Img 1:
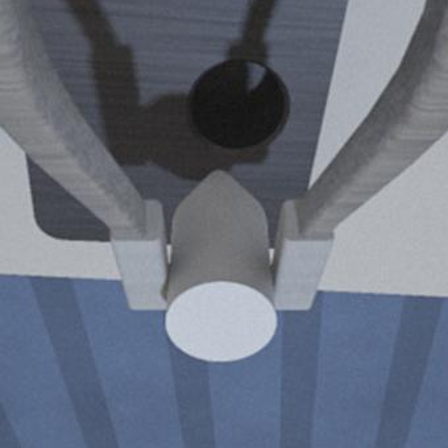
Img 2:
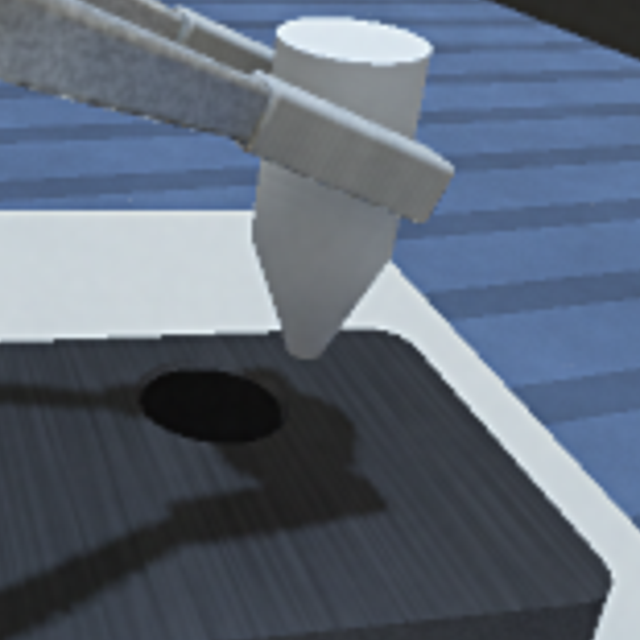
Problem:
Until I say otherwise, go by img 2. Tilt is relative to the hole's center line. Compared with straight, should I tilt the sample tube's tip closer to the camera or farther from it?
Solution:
Closer to the camera.

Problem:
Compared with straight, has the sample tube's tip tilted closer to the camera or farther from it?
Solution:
Farther from the camera.

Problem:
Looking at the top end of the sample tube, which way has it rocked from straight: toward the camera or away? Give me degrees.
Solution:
Toward the camera, 2°

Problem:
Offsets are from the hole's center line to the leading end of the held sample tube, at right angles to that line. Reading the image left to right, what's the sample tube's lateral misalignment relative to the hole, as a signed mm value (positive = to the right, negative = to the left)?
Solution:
+14.7 mm

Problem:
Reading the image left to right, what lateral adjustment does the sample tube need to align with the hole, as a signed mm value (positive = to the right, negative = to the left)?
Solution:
-14.7 mm
